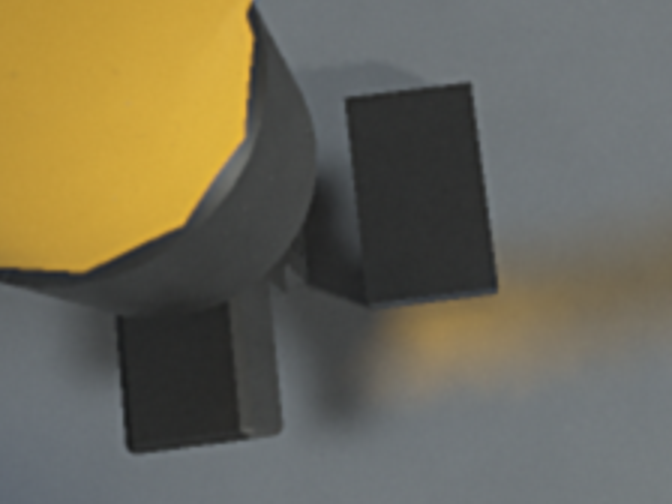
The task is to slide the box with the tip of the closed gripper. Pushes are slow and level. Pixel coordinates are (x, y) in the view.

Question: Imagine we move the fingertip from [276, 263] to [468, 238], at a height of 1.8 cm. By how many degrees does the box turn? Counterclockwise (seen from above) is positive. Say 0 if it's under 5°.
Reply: 44
